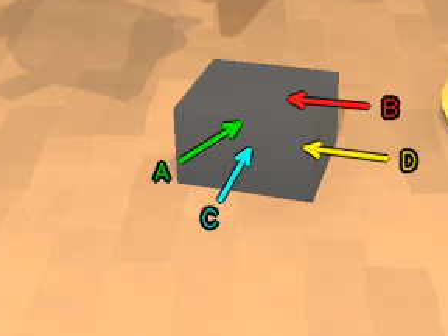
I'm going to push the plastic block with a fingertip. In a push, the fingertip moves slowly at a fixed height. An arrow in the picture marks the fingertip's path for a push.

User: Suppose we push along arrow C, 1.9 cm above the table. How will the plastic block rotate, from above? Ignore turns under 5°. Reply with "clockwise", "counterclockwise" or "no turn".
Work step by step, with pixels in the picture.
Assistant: The push goes from (220, 199) to (248, 150).
In the picture, it goes mostly up.
The center of mass is at (260, 126).
The push's line passes through the center of mass.
Pushing up, through the center of mass, slides it with almost no turn.
Answer: no turn
